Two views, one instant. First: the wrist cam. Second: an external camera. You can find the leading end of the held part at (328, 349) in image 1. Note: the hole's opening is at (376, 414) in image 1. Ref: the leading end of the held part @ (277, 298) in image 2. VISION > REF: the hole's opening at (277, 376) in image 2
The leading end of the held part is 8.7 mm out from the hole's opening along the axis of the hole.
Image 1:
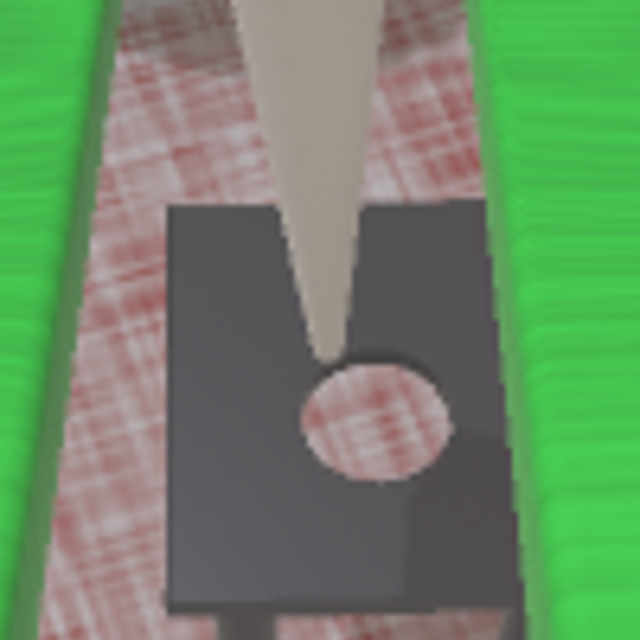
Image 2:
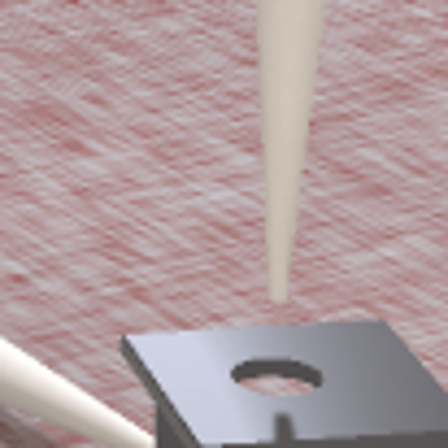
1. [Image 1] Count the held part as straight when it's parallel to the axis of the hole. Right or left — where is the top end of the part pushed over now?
It is pushed over to the left.
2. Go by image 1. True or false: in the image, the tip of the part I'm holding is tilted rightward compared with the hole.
True
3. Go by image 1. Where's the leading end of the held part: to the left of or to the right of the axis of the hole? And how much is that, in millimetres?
4 mm left
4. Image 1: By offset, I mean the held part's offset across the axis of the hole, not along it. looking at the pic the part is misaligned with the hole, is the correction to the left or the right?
to the right
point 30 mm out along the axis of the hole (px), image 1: (392, 202)
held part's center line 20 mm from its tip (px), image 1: (319, 197)
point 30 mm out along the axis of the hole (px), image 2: (285, 146)
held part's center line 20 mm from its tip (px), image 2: (284, 142)
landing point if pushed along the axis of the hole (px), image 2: (275, 364)
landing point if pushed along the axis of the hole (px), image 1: (326, 404)
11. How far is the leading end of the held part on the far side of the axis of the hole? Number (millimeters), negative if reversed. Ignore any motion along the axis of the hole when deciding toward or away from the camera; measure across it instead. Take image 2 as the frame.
4
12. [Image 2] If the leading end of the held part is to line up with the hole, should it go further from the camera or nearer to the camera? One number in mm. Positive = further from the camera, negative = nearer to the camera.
-4
